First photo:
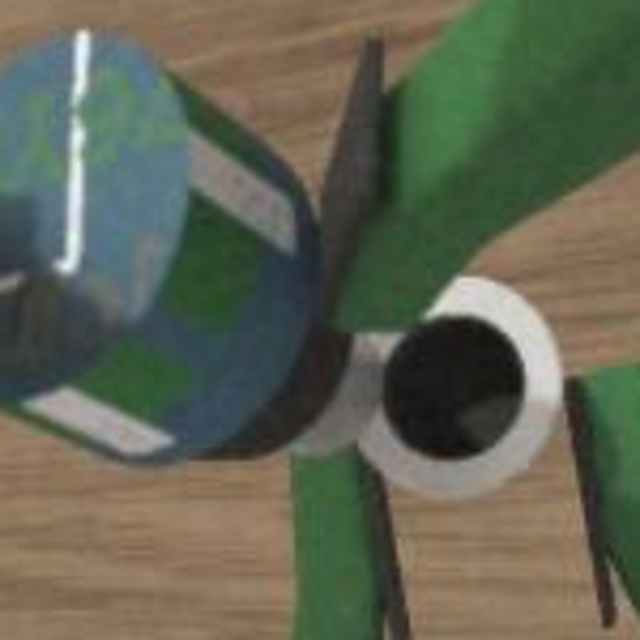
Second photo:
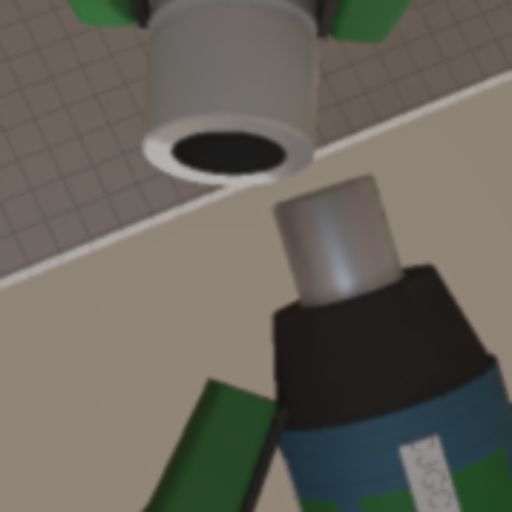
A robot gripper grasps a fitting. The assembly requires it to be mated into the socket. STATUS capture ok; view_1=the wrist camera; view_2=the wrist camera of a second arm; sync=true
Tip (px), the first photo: (328, 391)
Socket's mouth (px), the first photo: (452, 388)
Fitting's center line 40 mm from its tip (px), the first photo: (66, 237)
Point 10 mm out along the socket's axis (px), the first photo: (445, 384)
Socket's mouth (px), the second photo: (228, 154)
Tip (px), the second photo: (321, 189)
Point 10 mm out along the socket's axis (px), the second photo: (225, 234)
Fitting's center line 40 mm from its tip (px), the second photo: (415, 497)
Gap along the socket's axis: 3.1 mm
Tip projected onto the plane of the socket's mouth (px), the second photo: (322, 165)
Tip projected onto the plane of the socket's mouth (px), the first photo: (332, 392)

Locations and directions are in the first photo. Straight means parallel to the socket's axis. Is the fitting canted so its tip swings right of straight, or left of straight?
Right

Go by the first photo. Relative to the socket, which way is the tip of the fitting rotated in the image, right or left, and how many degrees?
Right, 24.0 degrees

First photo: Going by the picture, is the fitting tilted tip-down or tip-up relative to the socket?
tip-down

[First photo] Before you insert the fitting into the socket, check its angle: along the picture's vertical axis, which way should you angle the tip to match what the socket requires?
Up

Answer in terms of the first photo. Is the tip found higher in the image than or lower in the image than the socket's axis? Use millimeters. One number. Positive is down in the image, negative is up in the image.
0.3

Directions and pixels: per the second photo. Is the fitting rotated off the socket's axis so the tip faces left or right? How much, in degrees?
Left, 19.0°

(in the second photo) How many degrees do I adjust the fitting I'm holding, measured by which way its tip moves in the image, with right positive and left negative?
19.0°

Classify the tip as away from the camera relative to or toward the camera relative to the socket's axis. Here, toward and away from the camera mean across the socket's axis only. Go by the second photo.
Away

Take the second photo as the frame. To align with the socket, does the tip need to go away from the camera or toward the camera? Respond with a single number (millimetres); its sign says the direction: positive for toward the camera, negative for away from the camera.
2.6
